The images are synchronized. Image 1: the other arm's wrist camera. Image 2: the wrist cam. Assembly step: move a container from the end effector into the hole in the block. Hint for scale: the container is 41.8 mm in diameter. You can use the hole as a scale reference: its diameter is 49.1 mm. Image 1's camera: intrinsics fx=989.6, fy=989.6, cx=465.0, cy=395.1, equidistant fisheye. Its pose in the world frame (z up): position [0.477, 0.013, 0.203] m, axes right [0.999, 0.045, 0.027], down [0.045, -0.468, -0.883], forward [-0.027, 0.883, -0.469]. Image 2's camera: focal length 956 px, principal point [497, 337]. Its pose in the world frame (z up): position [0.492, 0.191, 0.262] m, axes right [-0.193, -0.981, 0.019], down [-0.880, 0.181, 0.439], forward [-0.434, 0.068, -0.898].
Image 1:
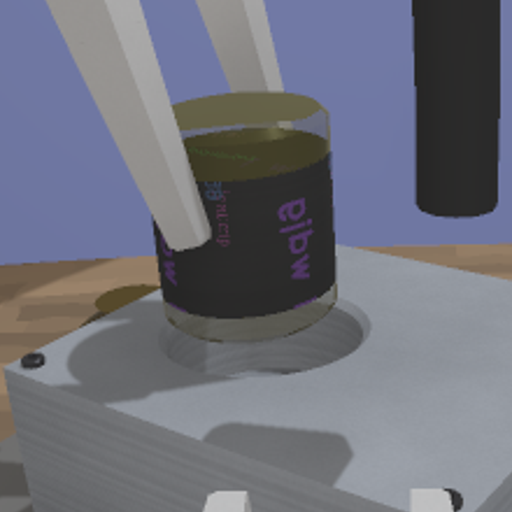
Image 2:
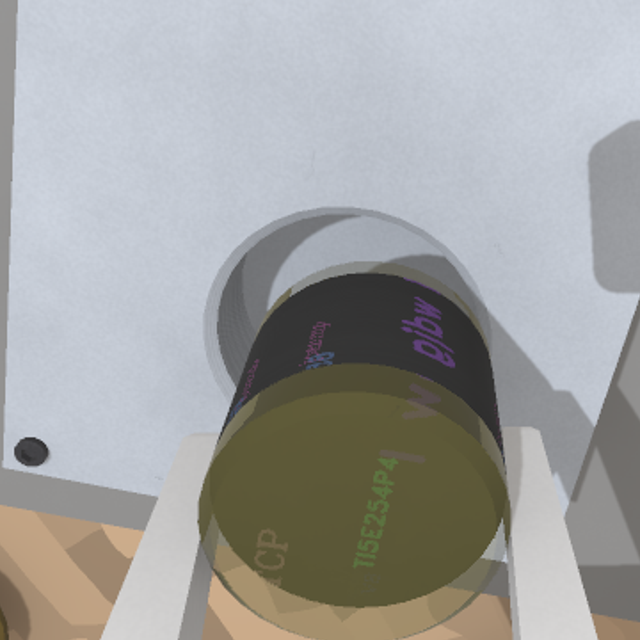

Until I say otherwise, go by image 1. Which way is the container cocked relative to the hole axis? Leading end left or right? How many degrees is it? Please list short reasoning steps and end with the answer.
Leading end at [251, 307]
30 mm back along its center line: [240, 188]
If it were straight, that would be at [244, 186]
The difference has a component of 3.3 px left
At about 4.36 px/mm, that's 3.3 / 4.36 = 0.8 mm
Its back end leans asin(0.8 / 30) = 2° that way, so its leading end points right
So: right, 2 degrees
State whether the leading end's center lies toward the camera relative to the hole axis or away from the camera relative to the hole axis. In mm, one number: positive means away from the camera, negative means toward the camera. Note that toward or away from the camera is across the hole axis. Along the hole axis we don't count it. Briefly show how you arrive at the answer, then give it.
Image 1: leading end at [251, 307], hole at [264, 328]
Image 2: leading end at [373, 366], hole at [348, 344]
Let g be the gap along the axis, d the offset away from image 1's camera, and s the offset to the right in image 1
s ≈ -2.8 mm
In image 1 it looks 5.4 mm out along the axis: 0.91 g + 0.4 d = 5.4
In image 2 it looks 5.2 mm across the axis (right is positive): -0.73 d - 0.69 s = 5.2
Solving: g = 7.9 mm, d = -4.5 mm
So: -4.5
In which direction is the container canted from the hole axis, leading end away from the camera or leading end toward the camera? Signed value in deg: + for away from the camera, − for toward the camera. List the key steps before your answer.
If it were straight, the container would be seen about 67° from end-on
It's seen about 65° from end-on
Its back end leans 67 - 65 = 2° toward the camera, so its leading end points away from the camera
So: 2
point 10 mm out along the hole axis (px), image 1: [261, 291]
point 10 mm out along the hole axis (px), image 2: [341, 369]
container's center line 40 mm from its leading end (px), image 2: [359, 499]
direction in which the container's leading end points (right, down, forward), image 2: [-0.07, -0.44, 0.89]
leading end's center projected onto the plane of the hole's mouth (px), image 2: [377, 346]
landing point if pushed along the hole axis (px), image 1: [253, 337]
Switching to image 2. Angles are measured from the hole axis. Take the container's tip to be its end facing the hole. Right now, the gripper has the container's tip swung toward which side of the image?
Left
